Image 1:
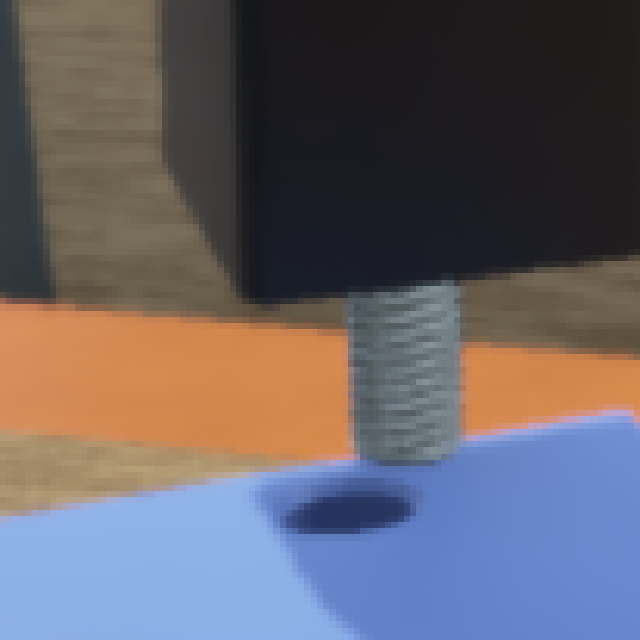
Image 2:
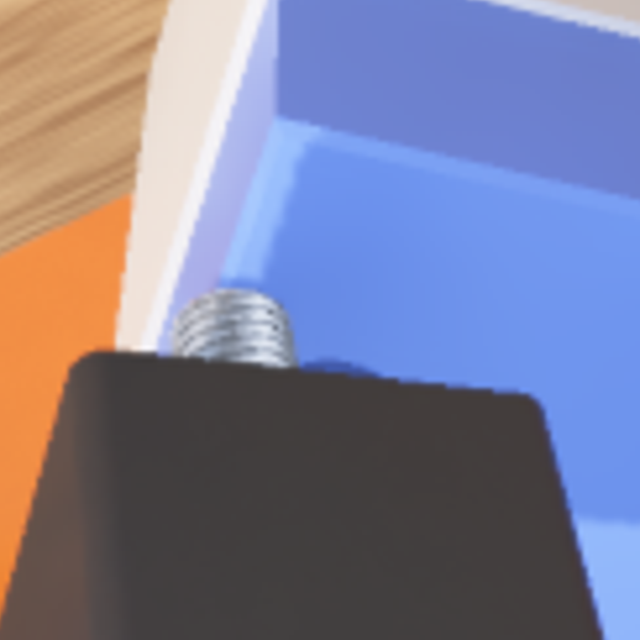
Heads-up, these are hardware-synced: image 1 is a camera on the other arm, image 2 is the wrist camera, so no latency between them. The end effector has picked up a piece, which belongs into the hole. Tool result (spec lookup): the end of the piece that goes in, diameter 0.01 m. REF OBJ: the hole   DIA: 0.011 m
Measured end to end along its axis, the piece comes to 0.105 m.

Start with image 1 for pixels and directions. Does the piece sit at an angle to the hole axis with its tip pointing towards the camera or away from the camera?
Away
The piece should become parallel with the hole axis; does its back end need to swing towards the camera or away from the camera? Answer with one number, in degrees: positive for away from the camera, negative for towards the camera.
7.3
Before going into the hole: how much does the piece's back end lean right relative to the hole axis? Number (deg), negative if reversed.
3.5
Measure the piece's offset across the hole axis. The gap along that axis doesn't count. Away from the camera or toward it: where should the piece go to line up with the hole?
Toward it
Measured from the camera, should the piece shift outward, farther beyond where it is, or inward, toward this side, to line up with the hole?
Inward
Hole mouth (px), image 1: (346, 506)
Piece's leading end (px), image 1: (406, 443)
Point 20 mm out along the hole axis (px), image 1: (322, 270)
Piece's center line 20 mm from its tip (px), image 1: (401, 222)
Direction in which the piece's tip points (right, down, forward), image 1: [0.03, 0.86, 0.51]
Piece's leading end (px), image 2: (230, 330)
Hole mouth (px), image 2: (328, 415)
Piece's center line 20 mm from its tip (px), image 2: (257, 520)
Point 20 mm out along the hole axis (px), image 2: (327, 606)
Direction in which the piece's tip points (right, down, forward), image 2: [-0.14, -0.59, 0.79]
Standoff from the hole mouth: 0.1 cm
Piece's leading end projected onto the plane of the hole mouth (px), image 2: (230, 323)
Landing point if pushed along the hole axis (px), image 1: (407, 451)
